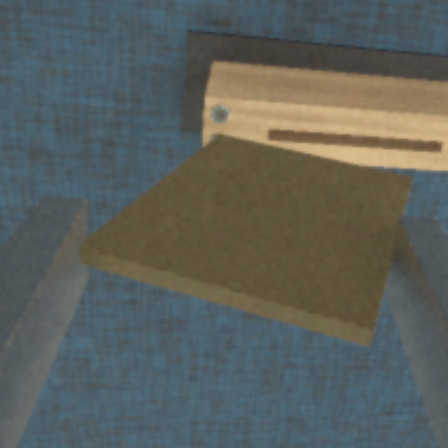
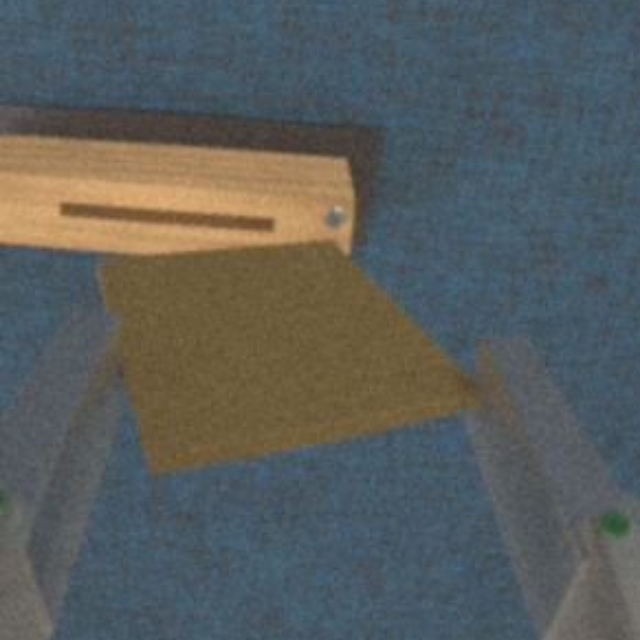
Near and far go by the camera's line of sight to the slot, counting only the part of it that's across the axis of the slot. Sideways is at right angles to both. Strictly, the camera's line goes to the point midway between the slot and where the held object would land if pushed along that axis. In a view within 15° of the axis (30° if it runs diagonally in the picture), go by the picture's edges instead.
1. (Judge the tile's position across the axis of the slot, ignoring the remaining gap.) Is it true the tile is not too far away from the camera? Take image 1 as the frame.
Yes

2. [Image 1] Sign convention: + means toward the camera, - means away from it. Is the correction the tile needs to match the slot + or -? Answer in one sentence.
The correction is -.

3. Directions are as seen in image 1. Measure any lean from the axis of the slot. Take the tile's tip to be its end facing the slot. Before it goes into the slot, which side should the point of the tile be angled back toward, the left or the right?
It should be angled back toward the left.

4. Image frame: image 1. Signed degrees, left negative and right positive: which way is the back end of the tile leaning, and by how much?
-19°

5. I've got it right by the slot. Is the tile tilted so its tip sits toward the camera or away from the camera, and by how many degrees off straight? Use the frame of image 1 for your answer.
Tip away from the camera, 10°

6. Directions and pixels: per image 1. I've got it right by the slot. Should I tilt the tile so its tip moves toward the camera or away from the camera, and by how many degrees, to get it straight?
Tip toward the camera, 10°

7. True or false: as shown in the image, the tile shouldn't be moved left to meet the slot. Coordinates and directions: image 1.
True

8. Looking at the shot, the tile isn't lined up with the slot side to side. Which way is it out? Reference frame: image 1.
Left

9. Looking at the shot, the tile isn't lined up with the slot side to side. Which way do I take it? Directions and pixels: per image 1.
Right
